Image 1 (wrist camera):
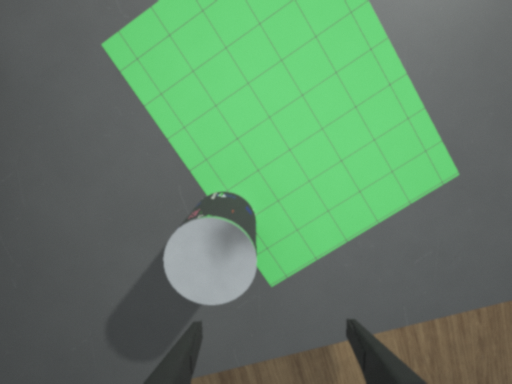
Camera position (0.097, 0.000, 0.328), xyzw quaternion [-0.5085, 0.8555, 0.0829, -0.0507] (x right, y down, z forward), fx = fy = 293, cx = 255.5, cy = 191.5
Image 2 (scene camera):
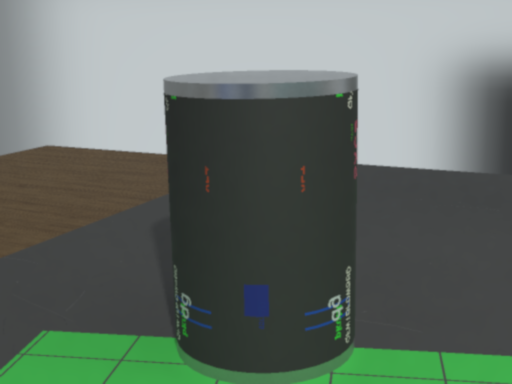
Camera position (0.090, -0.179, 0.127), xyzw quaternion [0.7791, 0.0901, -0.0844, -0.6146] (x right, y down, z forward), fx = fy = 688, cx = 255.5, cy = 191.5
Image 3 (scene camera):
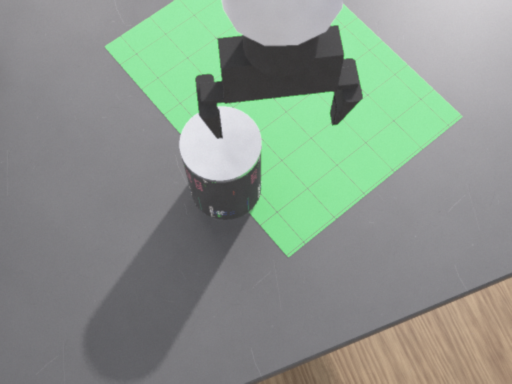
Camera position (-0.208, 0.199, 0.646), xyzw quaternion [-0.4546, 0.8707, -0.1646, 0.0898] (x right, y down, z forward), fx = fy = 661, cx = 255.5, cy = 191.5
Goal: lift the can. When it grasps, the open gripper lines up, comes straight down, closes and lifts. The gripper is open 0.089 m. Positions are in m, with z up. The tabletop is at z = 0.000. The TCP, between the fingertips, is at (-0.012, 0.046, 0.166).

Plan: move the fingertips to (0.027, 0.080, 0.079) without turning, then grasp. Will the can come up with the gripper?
Yes

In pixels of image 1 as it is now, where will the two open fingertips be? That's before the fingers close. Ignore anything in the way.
(165, 248) and (264, 246)

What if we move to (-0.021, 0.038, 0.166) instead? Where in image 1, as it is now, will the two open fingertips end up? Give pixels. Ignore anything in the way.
(220, 334) and (364, 332)

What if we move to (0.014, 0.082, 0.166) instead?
(131, 321) and (275, 319)
